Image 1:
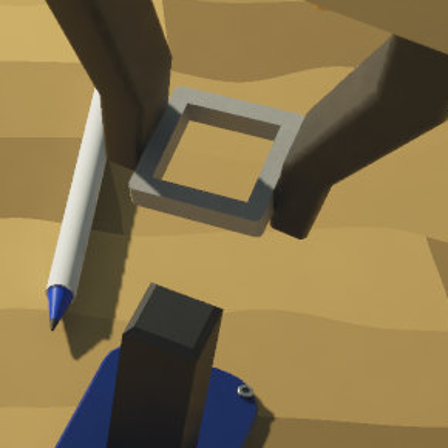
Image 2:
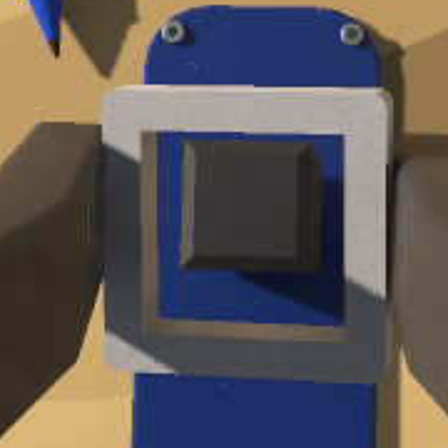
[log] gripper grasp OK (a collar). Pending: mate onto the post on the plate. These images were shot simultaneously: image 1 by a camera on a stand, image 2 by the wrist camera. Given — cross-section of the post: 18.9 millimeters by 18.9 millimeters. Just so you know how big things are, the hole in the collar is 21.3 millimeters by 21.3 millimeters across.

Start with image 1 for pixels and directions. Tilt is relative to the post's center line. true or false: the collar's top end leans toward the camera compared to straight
true
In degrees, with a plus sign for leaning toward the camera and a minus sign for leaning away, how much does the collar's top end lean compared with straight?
+11°
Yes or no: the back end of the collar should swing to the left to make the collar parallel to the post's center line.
No
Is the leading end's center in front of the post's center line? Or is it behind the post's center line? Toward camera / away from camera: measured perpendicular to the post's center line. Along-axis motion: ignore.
In front
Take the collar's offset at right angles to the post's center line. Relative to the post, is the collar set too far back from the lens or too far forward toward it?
Too far forward toward the lens, 5.7 mm.
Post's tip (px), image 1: (174, 316)
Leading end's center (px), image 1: (218, 168)
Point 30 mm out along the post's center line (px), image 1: (188, 230)
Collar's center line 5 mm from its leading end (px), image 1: (216, 154)
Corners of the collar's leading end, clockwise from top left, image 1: (178, 102), (306, 133), (261, 239), (129, 204)
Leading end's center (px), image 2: (253, 224)
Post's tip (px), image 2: (245, 204)
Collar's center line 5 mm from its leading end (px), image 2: (244, 233)
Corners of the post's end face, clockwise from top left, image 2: (195, 152), (298, 154), (295, 258), (192, 255)
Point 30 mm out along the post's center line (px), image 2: (226, 193)
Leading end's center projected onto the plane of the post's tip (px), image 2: (281, 237)
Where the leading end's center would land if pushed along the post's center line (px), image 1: (188, 337)
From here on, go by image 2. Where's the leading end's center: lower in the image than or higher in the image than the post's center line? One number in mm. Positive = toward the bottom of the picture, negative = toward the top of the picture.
4.7
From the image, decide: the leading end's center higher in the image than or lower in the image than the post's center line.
Lower
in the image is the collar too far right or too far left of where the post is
too far right
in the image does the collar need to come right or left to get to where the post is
left
